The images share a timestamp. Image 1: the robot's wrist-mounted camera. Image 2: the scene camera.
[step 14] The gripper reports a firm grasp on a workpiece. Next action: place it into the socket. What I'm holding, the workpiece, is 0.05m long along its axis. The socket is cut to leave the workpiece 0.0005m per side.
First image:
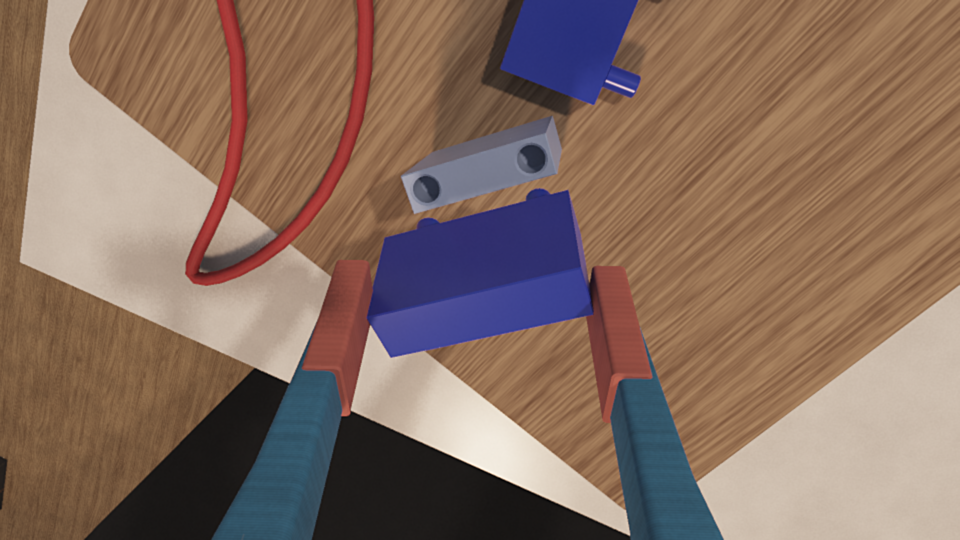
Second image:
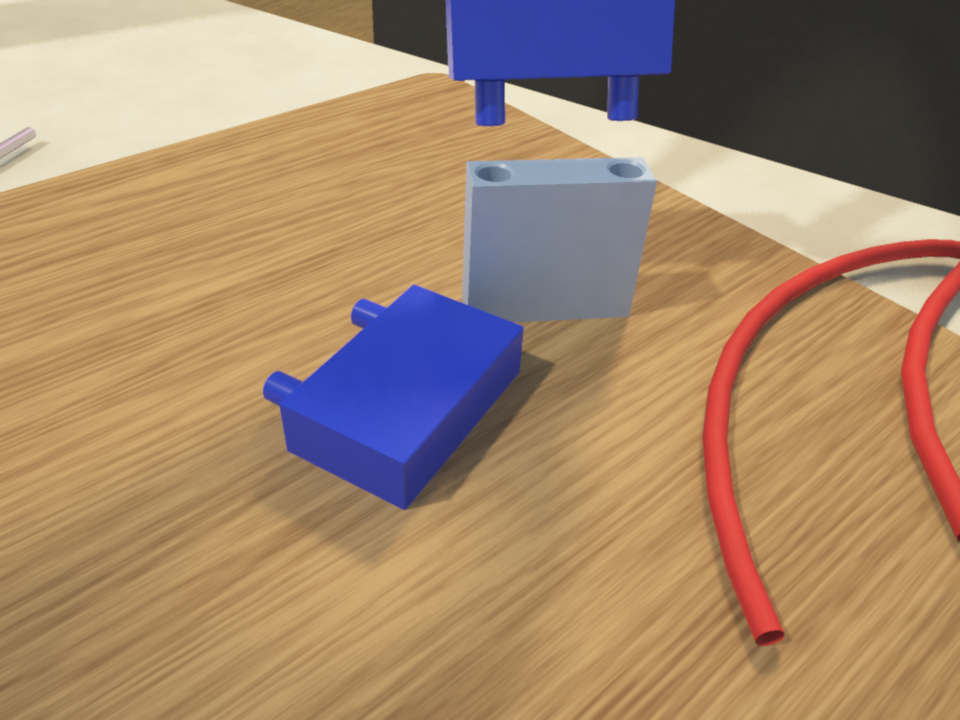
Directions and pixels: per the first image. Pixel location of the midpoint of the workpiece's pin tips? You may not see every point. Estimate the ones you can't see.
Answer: (482, 213)

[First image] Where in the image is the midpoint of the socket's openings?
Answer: (477, 175)

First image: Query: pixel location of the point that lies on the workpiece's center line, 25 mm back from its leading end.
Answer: (481, 259)

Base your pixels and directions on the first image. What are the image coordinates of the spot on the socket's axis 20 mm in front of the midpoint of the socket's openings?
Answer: (467, 188)

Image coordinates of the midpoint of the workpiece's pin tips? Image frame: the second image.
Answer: (556, 122)

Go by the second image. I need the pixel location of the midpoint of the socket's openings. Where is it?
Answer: (561, 170)

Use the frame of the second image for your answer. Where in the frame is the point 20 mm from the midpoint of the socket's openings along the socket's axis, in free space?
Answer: (569, 102)

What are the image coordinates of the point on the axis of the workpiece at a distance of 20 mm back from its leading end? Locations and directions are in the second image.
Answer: (557, 48)

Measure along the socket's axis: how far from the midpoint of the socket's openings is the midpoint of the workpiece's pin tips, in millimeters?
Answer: 9.2 mm

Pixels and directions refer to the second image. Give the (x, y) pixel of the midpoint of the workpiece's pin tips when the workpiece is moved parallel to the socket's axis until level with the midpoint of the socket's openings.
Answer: (553, 151)

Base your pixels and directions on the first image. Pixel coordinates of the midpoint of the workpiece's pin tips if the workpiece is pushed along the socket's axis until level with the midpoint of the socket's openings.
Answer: (486, 206)

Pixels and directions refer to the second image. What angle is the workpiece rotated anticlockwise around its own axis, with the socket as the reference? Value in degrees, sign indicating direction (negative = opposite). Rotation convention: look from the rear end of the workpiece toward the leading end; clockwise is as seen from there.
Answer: -1

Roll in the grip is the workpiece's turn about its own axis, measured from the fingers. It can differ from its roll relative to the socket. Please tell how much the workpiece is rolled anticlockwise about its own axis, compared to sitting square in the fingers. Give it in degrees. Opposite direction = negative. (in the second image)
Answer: +19

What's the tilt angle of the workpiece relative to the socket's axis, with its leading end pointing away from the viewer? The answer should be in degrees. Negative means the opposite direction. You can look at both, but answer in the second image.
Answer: -19

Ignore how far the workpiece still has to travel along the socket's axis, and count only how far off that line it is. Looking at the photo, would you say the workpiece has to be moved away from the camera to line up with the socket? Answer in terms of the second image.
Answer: No

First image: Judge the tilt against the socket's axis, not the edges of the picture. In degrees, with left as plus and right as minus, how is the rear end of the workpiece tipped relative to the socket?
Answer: -7°

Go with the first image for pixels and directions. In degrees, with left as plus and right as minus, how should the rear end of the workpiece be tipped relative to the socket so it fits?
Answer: +7°
